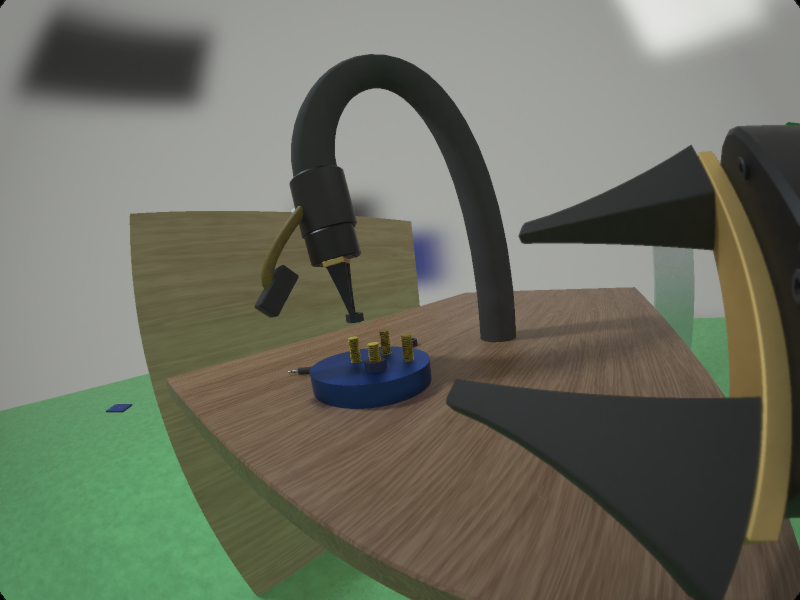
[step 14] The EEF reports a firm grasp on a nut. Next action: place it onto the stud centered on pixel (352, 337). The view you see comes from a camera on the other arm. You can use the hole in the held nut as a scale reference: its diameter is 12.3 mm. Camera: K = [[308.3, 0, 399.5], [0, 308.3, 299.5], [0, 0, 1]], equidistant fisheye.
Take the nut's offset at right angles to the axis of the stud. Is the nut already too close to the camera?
No

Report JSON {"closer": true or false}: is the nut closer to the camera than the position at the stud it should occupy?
{"closer": false}

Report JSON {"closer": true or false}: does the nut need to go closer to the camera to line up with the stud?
{"closer": true}

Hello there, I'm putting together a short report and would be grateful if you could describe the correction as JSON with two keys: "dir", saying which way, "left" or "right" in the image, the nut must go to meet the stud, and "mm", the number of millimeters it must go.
{"dir": "left", "mm": 5}

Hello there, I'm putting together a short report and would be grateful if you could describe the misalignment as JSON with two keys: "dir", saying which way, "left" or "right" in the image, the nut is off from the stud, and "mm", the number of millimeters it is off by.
{"dir": "right", "mm": 5}

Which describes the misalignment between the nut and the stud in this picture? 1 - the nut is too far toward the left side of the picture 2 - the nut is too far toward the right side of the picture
2
